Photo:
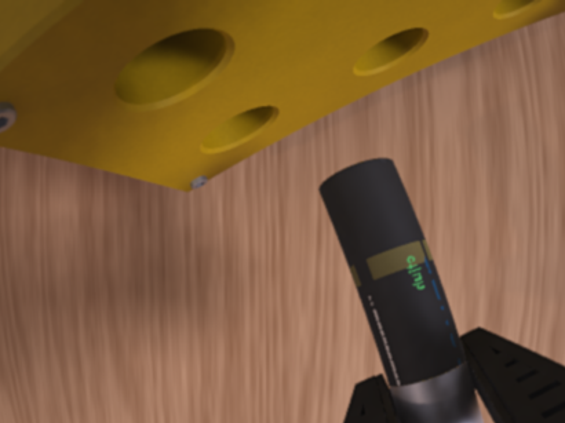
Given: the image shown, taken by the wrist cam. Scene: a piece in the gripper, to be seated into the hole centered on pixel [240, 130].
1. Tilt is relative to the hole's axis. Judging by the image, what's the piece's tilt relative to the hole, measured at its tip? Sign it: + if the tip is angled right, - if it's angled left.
6°
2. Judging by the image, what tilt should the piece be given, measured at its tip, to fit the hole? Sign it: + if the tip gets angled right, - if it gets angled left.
-6°
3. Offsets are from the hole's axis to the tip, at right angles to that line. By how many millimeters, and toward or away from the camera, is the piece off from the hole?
4 mm toward the camera.
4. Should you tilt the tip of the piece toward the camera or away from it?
toward
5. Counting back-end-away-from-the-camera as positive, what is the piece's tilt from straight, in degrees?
-7 degrees
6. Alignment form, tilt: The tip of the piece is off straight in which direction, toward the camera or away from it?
The tip is off straight by 7° away from the camera.
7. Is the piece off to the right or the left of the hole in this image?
The right
